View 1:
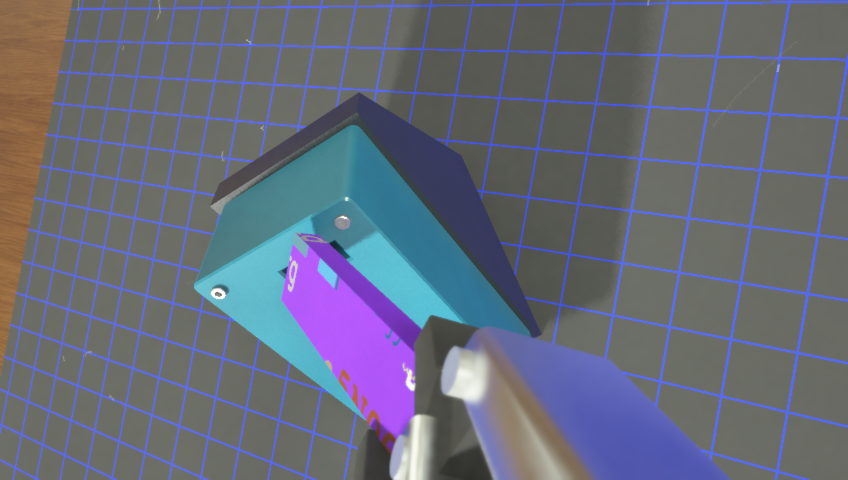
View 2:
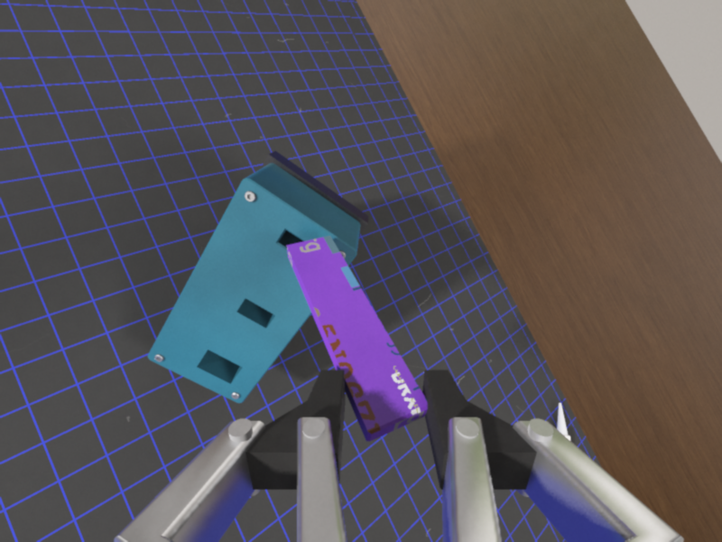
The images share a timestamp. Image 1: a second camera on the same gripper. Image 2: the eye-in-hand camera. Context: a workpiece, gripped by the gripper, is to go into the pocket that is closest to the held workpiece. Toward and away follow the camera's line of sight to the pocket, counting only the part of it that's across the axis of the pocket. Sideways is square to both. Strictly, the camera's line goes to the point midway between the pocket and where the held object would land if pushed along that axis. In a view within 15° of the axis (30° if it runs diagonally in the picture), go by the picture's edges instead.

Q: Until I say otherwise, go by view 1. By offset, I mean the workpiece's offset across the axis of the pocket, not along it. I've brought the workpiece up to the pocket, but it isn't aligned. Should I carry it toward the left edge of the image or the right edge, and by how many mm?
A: The right edge, 3.9 mm
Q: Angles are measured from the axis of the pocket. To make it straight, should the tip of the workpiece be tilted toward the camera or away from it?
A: The tip should be tilted 25° toward the camera.
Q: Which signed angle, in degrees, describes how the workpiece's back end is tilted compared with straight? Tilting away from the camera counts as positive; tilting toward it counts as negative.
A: -25°
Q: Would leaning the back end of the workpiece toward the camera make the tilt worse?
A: Yes
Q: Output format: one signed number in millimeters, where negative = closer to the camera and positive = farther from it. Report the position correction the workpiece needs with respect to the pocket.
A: 5.6
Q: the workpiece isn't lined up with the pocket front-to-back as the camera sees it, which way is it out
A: forward, toward the camera
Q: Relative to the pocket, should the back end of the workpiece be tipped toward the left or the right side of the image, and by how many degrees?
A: Toward the left side, 21 degrees
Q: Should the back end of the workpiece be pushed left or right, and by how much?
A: Left, 21°
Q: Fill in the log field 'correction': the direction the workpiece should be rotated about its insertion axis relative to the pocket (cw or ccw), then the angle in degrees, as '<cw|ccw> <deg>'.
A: cw 35
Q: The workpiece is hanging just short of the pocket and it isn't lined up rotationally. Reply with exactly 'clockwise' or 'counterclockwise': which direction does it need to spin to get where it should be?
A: clockwise
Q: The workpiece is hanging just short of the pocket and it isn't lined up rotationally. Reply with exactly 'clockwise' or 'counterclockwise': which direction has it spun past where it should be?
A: counterclockwise
